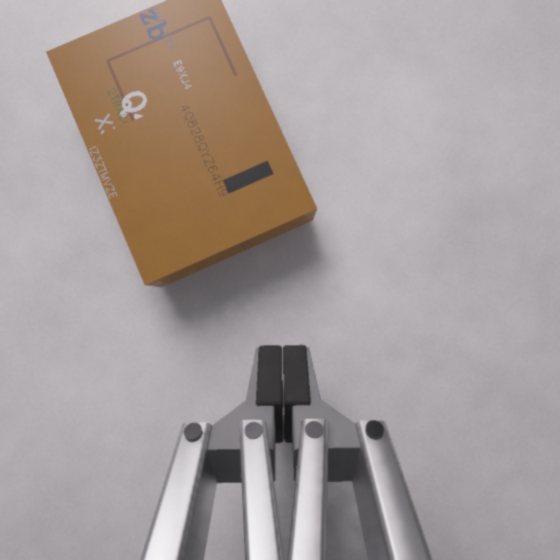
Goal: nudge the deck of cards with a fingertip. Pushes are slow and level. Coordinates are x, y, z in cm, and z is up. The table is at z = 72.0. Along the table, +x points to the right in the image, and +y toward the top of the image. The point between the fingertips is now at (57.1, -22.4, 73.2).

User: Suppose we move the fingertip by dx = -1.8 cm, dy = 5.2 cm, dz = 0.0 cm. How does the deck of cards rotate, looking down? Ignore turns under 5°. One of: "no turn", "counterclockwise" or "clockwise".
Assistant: no turn

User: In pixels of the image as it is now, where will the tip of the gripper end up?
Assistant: (228, 211)

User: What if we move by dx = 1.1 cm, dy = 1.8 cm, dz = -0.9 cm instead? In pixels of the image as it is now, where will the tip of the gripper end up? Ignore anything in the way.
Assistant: (313, 312)

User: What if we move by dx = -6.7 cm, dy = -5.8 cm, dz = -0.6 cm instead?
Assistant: (84, 535)
